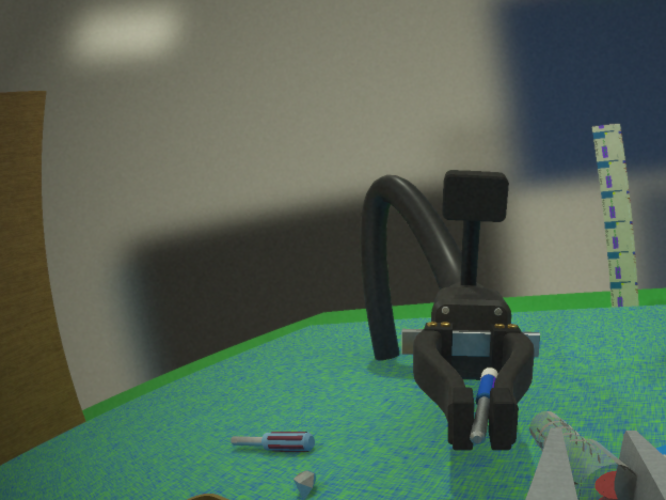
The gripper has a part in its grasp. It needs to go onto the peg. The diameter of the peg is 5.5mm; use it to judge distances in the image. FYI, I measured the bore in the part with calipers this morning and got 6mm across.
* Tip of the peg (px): (477, 439)
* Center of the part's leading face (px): (545, 426)
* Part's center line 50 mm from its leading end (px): (602, 488)
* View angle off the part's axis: 23°
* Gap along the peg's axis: 1.5 mm
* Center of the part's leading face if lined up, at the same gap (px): (476, 441)
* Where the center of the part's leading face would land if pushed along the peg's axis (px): (544, 424)
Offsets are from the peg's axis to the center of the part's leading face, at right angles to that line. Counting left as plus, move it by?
23.2 mm
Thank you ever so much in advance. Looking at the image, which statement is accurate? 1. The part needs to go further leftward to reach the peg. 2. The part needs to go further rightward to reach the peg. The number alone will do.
1
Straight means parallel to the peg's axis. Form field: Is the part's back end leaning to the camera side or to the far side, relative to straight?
The back end leans 10° to the camera side.
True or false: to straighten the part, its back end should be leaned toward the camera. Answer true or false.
false
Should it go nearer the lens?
No
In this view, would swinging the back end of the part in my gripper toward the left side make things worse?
No
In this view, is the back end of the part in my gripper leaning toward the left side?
No
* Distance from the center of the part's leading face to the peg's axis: 24.2 mm
